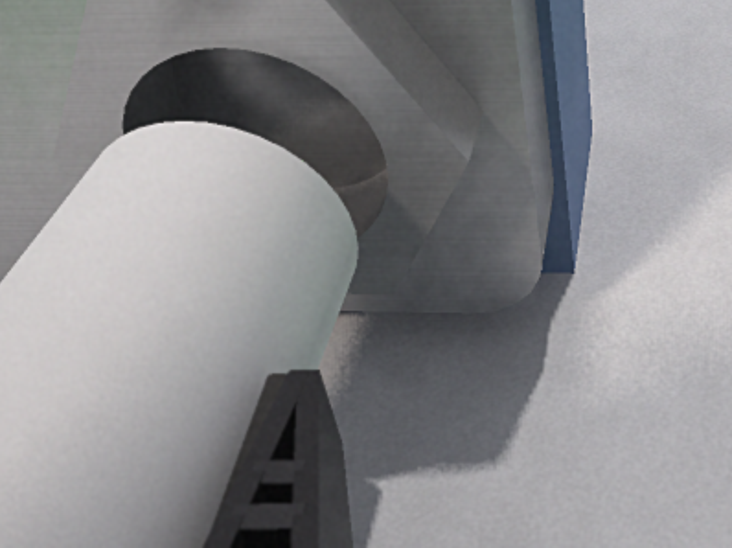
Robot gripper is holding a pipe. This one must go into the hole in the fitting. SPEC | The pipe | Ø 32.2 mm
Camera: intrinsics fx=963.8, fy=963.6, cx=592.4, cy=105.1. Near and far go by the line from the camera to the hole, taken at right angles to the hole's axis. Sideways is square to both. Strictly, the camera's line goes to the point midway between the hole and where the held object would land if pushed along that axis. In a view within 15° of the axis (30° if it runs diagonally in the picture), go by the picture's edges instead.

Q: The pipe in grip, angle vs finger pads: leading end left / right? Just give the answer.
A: Right

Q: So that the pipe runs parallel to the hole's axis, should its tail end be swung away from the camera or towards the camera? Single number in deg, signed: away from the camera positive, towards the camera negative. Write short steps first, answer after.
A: If it were straight, the pipe would be seen about 49° from end-on
It's seen about 49° from end-on
Its tail end leans 49 - 49 = 0°
=> 0

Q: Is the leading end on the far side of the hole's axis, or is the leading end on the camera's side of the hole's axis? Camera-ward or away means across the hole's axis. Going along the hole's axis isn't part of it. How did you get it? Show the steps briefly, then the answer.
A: Leading end at [223, 230], hole at [256, 161]
Gap along the axis ≈ 7.4 mm
Pushed straight in, it lands at [246, 190]
Its miss has a component of 30.5 px away from the camera
Scale that way ≈ 5.8 px/mm
Offset = 30.5 / 5.8 = 5.3 mm
=> Far side

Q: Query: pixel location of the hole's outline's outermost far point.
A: [211, 239]

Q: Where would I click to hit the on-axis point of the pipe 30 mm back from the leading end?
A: [102, 448]

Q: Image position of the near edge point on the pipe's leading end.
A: [273, 143]

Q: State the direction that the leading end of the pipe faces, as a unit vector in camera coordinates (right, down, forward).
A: [0.07, -0.58, 0.81]

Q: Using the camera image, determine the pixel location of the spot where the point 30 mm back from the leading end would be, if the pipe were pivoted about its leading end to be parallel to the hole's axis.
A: [100, 448]

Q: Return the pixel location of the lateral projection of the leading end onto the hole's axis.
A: [233, 200]

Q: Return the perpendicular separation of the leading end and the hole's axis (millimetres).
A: 5.3 mm
